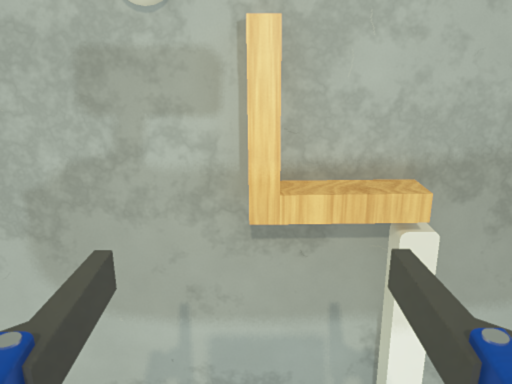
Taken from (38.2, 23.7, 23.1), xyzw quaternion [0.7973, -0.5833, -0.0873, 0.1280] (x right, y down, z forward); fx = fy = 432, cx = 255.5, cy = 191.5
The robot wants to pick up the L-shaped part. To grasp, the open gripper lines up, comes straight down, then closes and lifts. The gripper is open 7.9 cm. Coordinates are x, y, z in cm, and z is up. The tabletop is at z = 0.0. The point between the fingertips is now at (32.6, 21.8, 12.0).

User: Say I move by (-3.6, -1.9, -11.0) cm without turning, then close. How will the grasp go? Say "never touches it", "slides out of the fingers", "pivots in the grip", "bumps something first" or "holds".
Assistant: never touches it

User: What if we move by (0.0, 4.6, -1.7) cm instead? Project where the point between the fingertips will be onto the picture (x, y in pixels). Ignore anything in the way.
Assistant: (111, 204)

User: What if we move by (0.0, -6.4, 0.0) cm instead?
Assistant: (455, 326)

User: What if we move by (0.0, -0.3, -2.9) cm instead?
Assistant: (259, 232)

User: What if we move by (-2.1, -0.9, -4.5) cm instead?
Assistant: (256, 266)
